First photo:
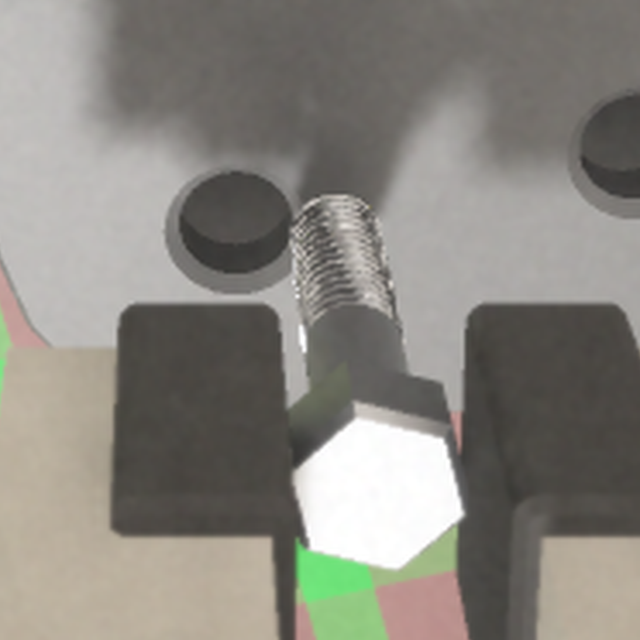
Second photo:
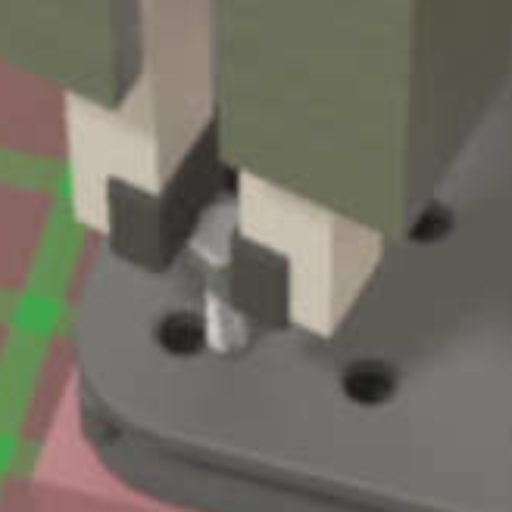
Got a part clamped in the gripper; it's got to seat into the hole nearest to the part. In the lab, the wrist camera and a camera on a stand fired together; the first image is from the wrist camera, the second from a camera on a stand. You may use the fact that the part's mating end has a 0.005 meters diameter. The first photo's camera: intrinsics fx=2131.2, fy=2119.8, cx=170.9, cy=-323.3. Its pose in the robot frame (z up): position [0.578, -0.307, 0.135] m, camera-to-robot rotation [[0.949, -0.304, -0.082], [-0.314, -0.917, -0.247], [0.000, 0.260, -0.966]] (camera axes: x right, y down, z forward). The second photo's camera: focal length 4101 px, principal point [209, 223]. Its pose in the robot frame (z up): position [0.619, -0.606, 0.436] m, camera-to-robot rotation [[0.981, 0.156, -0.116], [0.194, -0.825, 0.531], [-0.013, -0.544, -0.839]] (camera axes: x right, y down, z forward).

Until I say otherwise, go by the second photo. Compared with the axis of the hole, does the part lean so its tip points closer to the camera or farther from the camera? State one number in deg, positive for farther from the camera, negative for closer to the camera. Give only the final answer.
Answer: 0

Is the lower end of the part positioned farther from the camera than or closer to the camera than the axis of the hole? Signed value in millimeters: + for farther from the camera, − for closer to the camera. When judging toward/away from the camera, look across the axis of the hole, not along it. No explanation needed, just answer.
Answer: -1.9

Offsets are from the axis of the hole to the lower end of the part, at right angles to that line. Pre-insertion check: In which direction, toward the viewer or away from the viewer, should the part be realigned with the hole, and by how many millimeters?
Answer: Away from the viewer, 1.9 mm

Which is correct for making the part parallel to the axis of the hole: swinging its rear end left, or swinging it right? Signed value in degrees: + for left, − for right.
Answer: 0

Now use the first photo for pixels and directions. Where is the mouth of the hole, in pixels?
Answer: [236, 230]

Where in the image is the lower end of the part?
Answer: [334, 232]

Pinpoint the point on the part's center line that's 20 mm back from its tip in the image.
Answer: [371, 460]

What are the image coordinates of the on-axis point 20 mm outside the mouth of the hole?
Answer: [249, 453]

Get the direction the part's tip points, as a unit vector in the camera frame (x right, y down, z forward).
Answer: [-0.01, -0.26, 0.97]

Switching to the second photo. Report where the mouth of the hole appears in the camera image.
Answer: [184, 329]

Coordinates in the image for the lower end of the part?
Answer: [227, 334]

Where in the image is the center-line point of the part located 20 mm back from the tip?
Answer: [227, 242]

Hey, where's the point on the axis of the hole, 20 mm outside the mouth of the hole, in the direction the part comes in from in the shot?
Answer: [181, 236]

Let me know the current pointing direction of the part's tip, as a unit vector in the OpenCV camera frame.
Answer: [0.01, 0.54, 0.84]

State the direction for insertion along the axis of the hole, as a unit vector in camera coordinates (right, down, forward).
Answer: [0.01, 0.54, 0.84]

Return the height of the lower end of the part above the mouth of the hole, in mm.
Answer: 1.7 mm

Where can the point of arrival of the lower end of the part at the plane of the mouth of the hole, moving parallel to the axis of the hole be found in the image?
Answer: [227, 342]

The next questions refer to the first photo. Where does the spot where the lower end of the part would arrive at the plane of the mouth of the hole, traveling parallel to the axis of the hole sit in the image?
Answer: [332, 216]
